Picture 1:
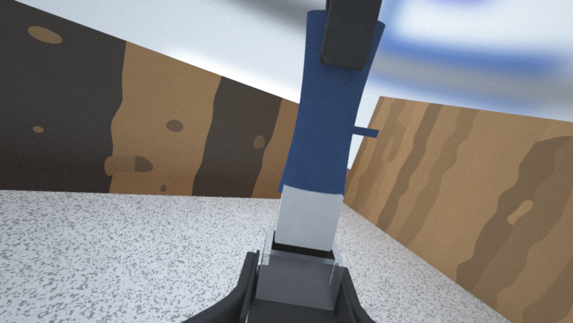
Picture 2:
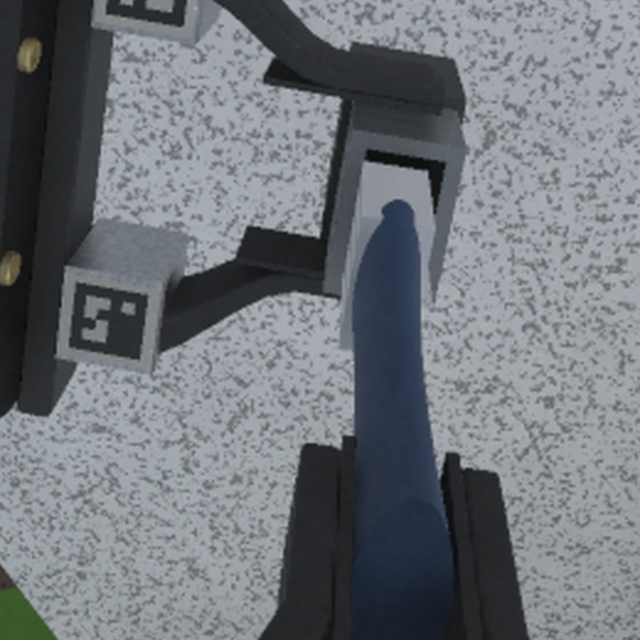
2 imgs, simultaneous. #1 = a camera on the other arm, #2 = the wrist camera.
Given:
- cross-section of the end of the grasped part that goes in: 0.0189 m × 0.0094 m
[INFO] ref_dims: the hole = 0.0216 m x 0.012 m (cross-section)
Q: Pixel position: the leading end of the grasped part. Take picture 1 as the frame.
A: (301, 239)
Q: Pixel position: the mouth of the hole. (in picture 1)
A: (302, 244)
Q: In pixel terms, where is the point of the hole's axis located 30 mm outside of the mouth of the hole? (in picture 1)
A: (318, 163)
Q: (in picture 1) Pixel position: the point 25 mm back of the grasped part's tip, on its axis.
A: (315, 170)
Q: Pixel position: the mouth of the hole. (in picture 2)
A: (393, 221)
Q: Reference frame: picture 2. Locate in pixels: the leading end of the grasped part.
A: (384, 223)
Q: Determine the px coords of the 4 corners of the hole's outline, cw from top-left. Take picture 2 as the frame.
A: (366, 148), (446, 162), (419, 292), (342, 279)
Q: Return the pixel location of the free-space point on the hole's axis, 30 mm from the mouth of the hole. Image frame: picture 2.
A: (398, 331)
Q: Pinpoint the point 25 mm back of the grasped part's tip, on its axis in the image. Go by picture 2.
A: (386, 313)
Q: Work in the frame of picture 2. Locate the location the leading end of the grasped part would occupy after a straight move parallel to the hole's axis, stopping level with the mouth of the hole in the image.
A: (384, 215)
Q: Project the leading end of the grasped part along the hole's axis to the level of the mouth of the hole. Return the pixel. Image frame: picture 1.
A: (300, 246)
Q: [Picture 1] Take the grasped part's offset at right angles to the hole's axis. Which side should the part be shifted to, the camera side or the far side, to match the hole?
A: The far side, 2 mm.
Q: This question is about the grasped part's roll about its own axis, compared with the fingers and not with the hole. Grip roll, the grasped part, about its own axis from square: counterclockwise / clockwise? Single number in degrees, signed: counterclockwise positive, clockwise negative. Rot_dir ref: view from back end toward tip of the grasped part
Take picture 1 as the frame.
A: 0
